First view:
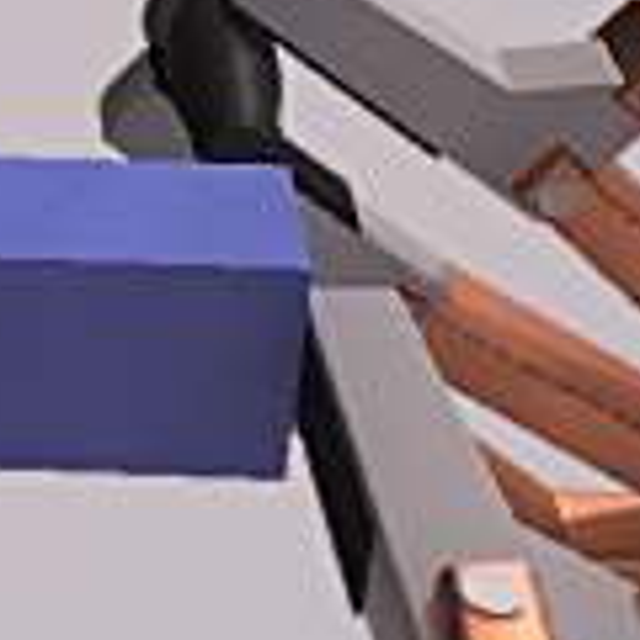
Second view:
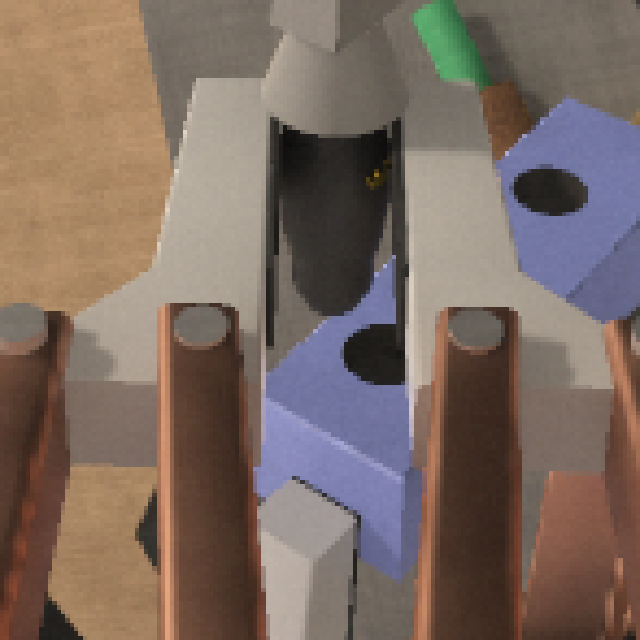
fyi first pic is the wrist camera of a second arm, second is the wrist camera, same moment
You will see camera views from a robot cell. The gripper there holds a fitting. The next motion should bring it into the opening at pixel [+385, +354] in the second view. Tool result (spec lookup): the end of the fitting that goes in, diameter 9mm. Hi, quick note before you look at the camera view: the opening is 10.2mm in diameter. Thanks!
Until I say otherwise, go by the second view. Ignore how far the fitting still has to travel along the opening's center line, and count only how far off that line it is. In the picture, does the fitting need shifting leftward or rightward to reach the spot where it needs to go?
It needs shifting rightward.

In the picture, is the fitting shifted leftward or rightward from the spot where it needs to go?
It's shifted leftward.

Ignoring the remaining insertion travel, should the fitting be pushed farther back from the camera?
Yes.
